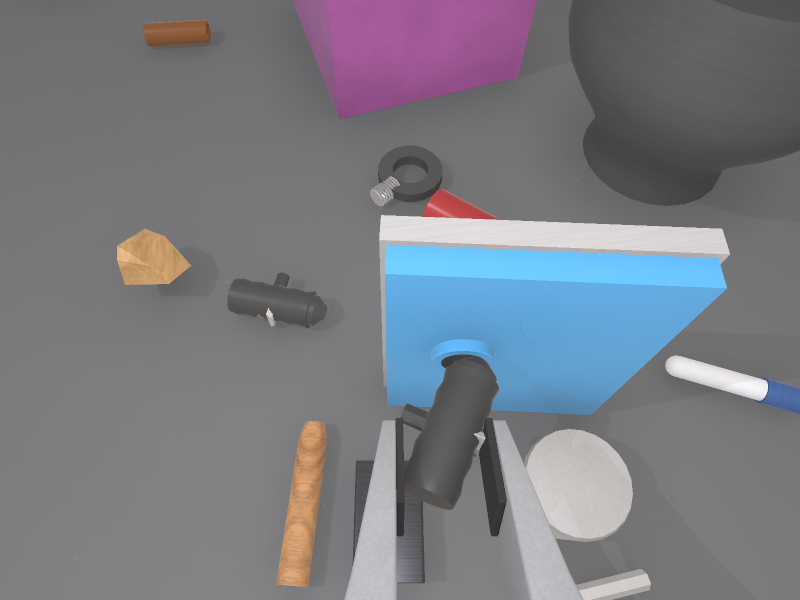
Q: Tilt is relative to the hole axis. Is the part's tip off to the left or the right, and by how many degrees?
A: The right, 21°

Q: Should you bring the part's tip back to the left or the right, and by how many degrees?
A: The left, 21°

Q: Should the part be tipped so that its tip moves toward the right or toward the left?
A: Its tip should move toward the left.

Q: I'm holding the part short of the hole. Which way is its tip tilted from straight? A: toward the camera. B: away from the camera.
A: B

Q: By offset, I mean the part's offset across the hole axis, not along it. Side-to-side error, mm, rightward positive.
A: 4.7 mm

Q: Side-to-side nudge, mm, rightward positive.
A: -4.7 mm

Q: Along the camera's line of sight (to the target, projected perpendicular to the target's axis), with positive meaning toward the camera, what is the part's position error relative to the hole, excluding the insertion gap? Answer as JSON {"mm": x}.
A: {"mm": 9.6}

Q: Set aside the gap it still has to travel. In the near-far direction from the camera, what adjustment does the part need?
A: Move it farther from the camera.

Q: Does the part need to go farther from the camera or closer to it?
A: Farther from the camera, by 9.6 mm.
